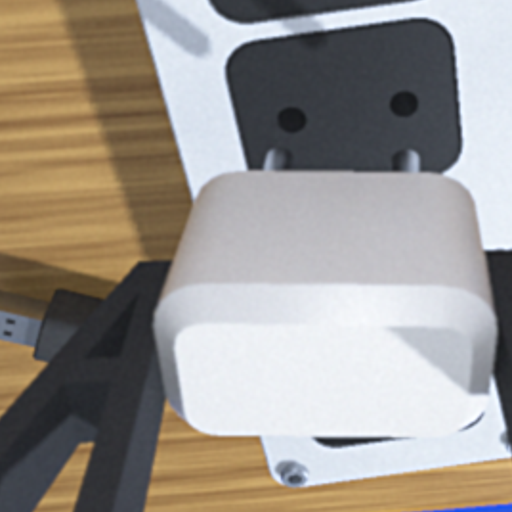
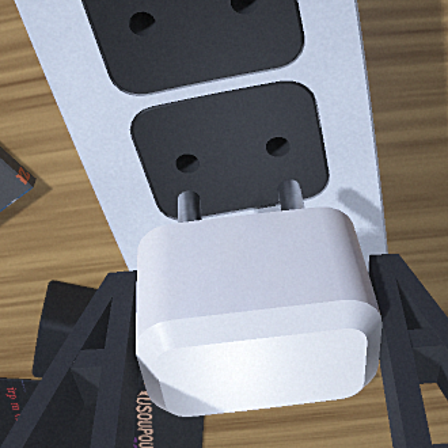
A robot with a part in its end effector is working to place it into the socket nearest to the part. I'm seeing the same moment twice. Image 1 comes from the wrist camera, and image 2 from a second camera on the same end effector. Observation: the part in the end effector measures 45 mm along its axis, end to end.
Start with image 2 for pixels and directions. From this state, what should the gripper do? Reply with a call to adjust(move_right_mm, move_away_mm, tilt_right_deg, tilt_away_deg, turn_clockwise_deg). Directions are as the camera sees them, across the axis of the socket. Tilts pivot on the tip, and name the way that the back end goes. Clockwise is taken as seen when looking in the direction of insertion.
adjust(-1.1, 0.9, -4, 1, -8)
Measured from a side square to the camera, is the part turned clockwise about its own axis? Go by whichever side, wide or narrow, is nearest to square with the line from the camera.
Yes
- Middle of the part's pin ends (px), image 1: x=343, y=159
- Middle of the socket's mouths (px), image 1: x=347, y=112
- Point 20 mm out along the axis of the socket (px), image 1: x=352, y=176
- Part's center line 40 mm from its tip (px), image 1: x=327, y=351
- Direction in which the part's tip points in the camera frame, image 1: [0.00, -0.50, 0.87]
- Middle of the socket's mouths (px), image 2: x=232, y=155
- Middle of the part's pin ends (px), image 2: x=238, y=192
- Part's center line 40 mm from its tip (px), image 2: x=260, y=351
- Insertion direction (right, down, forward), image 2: [-0.01, -0.73, 0.68]
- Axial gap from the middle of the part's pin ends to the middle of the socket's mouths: 13.7 mm
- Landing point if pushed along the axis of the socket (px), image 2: x=237, y=151
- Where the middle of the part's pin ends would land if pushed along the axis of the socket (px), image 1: x=340, y=116
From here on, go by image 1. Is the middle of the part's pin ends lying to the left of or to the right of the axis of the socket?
Left
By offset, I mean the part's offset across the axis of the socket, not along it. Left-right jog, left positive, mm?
-1.2 mm
